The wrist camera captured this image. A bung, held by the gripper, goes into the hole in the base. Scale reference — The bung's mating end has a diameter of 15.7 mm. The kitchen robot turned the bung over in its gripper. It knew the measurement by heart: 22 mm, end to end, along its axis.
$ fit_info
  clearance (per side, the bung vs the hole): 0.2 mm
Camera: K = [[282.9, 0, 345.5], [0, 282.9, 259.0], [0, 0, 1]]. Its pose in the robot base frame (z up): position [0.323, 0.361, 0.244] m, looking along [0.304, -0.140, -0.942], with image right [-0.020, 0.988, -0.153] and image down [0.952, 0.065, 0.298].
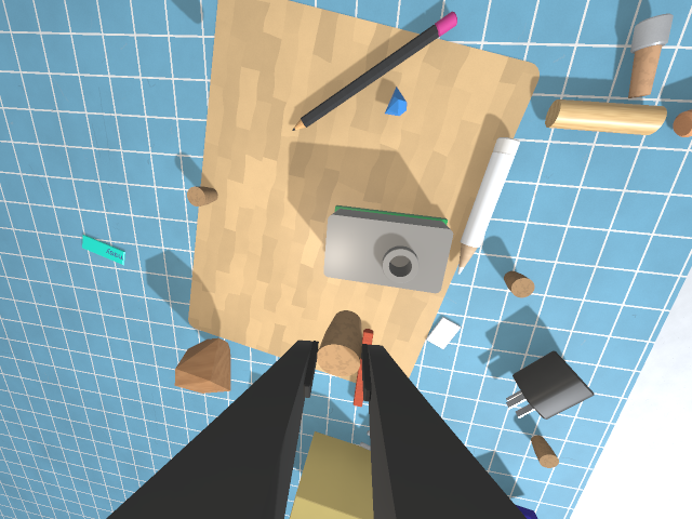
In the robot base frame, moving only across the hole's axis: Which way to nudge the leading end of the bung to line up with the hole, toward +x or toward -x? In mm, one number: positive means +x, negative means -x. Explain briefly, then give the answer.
Move to the right ≈ 25.4 mm, along [0.04, 1.00, 0.00]
Move away from the viewer ≈ 0.2 mm, along [1.00, -0.04, 0.00]
x: 25.4 × 0.04 + 0.2 × 1.0 = 1.2 mm
So: +1.2
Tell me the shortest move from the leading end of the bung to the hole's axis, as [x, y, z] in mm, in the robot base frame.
[1.1, 25.3, 0.0]
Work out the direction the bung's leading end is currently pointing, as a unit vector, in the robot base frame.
[-0.19, 0.01, -0.98]
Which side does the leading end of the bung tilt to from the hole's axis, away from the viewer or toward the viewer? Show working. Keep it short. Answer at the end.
If it were straight, the bung would be seen about 31° from end-on
It's seen about 42° from end-on
Its back end leans 42 - 31 = 11° away from the viewer, so its leading end points toward the viewer
So: Toward
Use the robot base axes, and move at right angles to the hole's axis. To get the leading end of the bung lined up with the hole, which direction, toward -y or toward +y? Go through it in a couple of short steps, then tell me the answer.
Move to the right ≈ 25.4 mm, along [0.04, 1.00, 0.00]
Move away from the viewer ≈ 0.2 mm, along [1.00, -0.04, 0.00]
y: 25.4 × 1.0 + 0.2 × -0.04 = 25.4 mm
So: +y
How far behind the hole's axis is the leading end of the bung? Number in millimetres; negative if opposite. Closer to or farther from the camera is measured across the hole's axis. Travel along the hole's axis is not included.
-0.2
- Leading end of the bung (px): (347, 321)
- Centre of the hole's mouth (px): (400, 266)
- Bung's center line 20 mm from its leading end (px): (339, 356)
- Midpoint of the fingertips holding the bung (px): (340, 347)
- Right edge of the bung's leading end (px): (361, 323)
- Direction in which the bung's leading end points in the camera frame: [0.16, -0.47, 0.87]
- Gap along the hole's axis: 84.1 mm
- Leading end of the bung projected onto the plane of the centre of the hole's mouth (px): (364, 262)
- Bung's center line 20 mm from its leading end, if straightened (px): (339, 348)
